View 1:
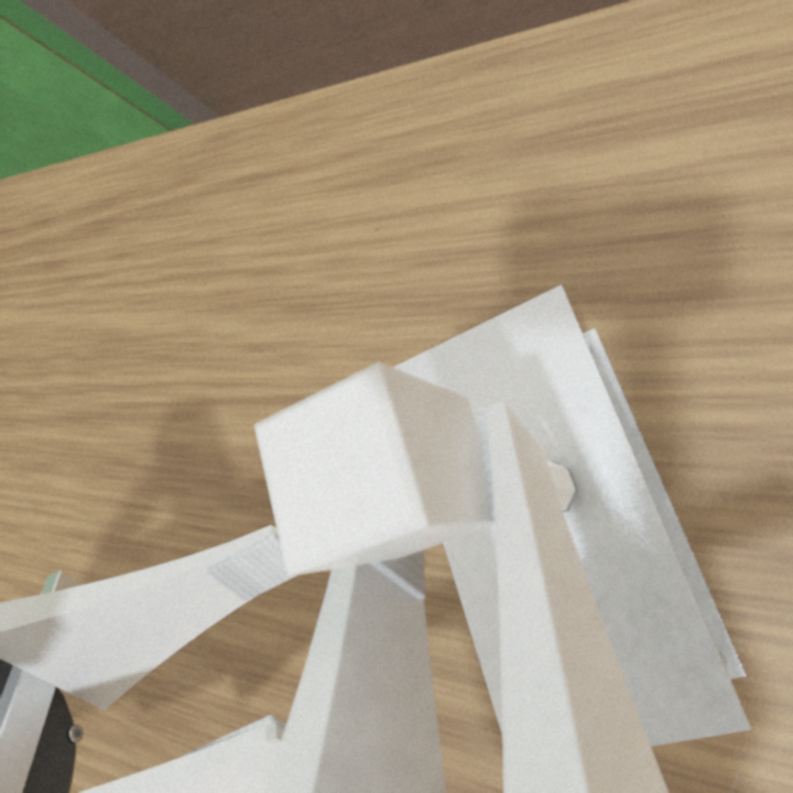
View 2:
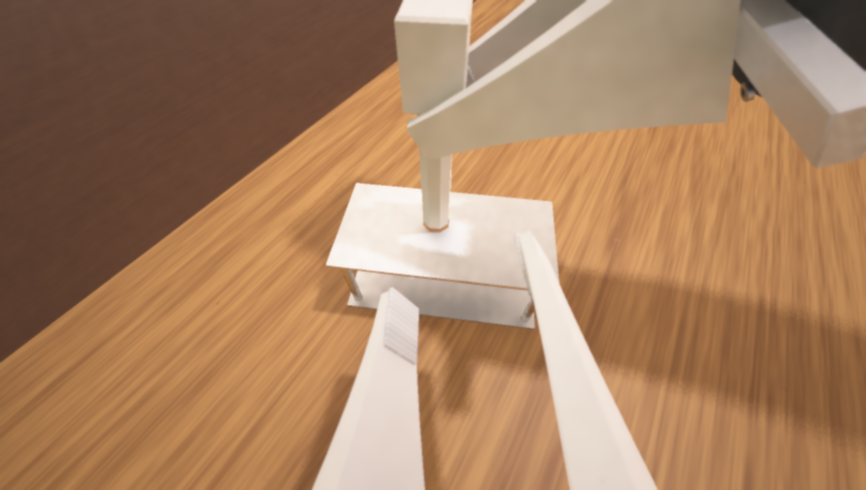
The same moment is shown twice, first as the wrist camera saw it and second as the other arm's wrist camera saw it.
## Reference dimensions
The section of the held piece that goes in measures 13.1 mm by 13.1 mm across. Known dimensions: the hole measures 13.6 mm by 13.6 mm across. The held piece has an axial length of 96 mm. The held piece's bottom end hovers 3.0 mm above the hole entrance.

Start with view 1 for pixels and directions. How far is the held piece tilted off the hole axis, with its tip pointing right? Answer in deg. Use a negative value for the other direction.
0
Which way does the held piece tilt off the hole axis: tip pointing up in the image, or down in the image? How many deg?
0°
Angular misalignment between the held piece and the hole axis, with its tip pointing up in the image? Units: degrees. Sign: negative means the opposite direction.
0
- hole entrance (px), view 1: (549, 488)
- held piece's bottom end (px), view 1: (546, 488)
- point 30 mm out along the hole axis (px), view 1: (514, 485)
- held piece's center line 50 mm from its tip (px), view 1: (473, 481)
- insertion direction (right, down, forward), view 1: [0.47, 0.15, 0.87]
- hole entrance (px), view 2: (436, 221)
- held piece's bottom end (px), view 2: (436, 218)
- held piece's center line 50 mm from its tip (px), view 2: (436, 139)
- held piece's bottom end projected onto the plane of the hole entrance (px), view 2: (436, 221)
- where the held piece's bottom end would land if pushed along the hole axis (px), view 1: (549, 488)
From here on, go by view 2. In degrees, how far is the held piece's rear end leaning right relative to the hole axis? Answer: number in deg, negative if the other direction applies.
0
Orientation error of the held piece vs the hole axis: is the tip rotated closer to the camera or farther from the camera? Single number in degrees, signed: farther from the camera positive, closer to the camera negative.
0
